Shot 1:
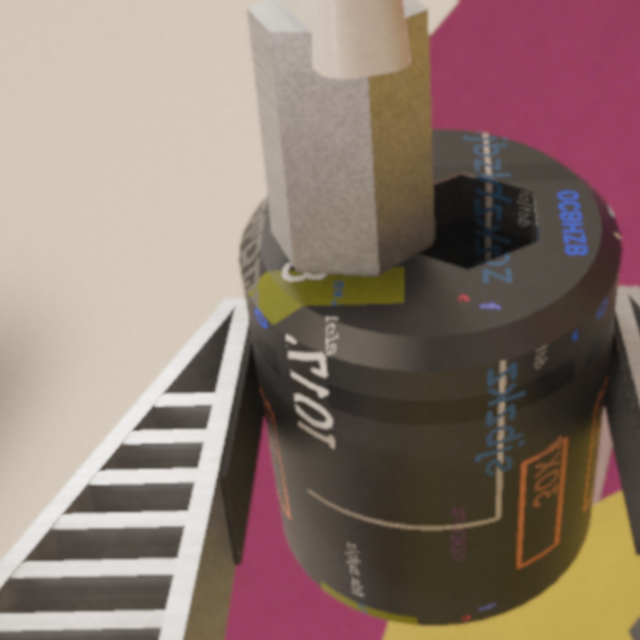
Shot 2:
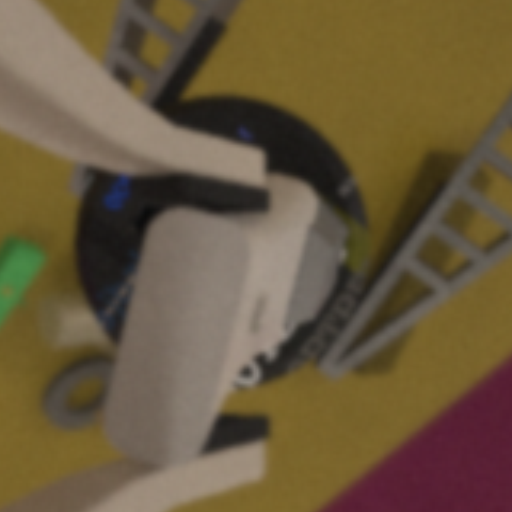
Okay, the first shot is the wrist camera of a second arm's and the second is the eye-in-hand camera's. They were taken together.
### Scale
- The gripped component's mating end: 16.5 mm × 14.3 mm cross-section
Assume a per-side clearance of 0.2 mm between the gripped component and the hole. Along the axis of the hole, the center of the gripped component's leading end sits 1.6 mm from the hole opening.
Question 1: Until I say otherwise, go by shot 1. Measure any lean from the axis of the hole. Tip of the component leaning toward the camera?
Yes

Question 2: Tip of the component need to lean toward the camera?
No

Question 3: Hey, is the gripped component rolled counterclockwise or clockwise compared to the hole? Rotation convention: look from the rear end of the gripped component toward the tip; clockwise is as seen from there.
counterclockwise

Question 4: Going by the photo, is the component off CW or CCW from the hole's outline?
It's off 20° CCW.

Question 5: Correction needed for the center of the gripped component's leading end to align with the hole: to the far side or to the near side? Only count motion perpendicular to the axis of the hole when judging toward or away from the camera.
far side

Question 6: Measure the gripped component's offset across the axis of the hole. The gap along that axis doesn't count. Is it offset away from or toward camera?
Toward

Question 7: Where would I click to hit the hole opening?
(464, 218)

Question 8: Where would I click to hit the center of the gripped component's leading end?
(352, 242)

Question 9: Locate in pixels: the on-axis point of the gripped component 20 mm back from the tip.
(338, 40)

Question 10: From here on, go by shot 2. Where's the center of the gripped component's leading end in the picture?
(288, 243)

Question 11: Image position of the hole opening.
(194, 228)

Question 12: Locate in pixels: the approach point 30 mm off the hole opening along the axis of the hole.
(166, 211)

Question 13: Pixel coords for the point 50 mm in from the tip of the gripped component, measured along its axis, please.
(213, 307)

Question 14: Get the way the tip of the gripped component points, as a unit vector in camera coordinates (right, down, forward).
[0.12, -0.16, 0.98]

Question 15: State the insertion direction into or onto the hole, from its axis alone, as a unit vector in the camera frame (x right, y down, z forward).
[0.01, 0.00, 1.00]

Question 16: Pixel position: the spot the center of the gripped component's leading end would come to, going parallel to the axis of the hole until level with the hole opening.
(288, 243)

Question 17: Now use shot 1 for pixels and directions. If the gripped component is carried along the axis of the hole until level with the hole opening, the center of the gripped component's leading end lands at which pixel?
(353, 255)

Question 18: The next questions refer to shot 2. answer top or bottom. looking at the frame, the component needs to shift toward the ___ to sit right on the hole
top

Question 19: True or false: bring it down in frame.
False
